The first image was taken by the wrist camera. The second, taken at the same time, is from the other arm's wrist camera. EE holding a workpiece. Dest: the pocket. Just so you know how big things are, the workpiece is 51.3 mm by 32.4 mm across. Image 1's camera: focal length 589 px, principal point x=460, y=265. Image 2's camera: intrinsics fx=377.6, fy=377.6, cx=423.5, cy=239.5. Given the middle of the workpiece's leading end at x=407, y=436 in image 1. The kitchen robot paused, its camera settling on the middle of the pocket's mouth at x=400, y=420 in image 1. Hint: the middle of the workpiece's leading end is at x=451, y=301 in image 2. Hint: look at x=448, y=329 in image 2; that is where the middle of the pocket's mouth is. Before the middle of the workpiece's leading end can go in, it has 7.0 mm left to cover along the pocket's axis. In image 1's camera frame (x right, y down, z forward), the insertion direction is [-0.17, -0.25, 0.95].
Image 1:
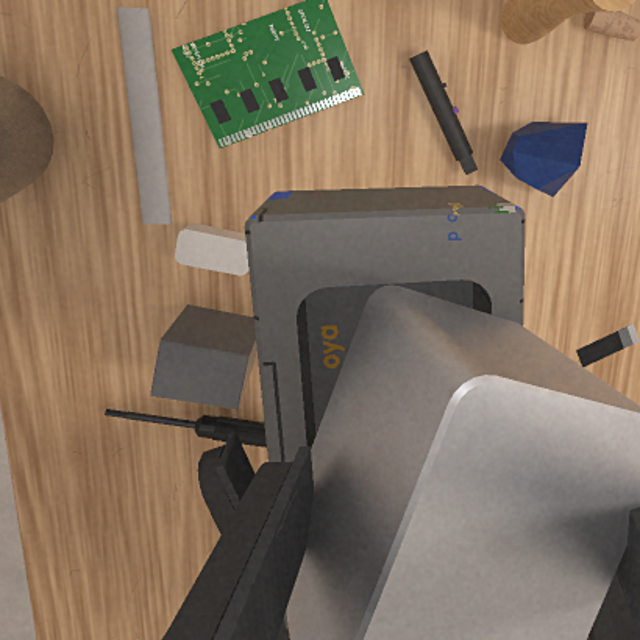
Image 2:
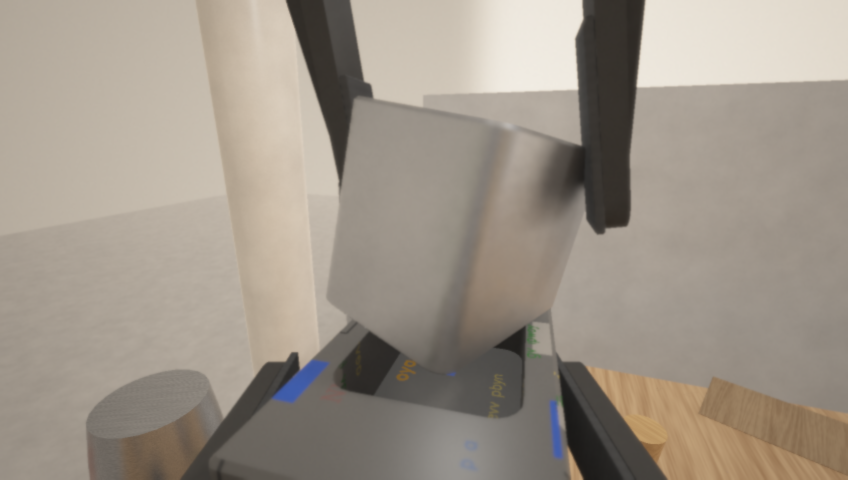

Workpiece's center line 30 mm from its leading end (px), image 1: x=472, y=545
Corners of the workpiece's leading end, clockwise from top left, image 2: x=321, y=297, x=457, y=261, x=553, y=304, x=441, y=380
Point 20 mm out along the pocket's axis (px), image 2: x=450, y=247
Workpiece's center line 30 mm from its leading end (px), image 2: x=484, y=173
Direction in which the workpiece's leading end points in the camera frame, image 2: [-0.20, 0.94, 0.28]
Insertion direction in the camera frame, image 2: [-0.01, 0.97, 0.25]
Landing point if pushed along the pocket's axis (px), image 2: x=451, y=329
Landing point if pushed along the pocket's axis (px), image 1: x=404, y=417

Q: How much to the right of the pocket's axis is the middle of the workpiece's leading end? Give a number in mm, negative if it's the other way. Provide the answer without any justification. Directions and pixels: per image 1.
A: +0.7

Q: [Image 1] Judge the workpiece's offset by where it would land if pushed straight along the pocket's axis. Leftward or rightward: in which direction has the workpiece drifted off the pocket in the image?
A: Rightward

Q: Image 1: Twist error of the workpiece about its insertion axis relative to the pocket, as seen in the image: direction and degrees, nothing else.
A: clockwise 24°

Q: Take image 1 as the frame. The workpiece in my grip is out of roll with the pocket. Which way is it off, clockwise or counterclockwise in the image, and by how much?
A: Clockwise, by 24°.

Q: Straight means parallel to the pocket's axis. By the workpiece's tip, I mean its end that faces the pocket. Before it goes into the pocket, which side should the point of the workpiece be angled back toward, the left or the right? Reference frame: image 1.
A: It should be angled back toward the right.

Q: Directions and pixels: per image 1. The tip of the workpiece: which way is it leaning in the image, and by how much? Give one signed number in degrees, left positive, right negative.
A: 12°

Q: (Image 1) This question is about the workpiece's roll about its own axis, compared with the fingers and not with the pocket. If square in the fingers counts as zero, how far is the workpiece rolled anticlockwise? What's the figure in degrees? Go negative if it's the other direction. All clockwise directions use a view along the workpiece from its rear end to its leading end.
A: -23
